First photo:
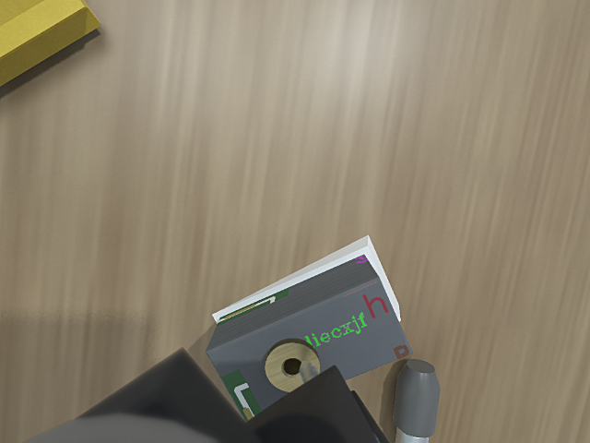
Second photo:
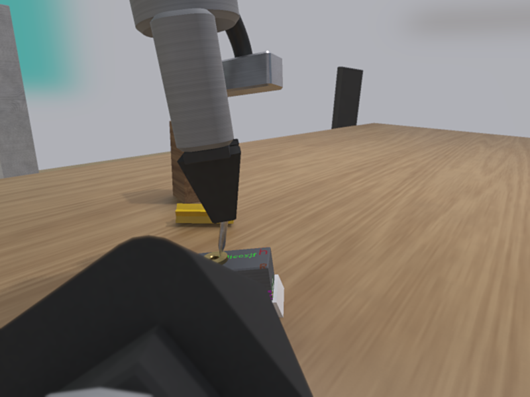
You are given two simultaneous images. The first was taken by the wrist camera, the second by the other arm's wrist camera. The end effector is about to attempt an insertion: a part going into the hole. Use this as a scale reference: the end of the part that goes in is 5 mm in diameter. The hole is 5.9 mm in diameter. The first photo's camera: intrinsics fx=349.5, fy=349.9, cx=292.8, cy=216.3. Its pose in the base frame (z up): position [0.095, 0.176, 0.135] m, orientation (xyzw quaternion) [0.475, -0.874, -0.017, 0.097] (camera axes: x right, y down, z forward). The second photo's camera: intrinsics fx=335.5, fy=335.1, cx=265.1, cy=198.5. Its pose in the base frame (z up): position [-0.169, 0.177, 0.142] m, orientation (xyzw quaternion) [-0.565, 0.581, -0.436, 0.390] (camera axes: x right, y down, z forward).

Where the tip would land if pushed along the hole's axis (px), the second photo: (220, 256)
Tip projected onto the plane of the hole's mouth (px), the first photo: (302, 361)
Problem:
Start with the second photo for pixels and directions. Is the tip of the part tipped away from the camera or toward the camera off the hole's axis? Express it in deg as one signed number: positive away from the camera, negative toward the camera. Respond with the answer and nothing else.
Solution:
-5
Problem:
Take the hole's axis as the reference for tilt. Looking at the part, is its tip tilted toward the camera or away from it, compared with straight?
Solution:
toward
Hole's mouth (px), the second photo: (214, 257)
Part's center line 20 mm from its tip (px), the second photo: (223, 227)
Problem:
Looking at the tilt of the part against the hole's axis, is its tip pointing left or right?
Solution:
Left
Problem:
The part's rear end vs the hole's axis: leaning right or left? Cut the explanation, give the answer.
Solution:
Right
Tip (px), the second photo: (220, 255)
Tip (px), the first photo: (302, 361)
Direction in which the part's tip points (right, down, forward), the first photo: [-0.15, 0.06, 0.99]
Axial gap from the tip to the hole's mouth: 0.3 mm
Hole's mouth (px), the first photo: (292, 367)
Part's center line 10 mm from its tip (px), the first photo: (309, 374)
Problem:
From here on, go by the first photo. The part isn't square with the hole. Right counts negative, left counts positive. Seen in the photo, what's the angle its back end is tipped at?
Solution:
-9°
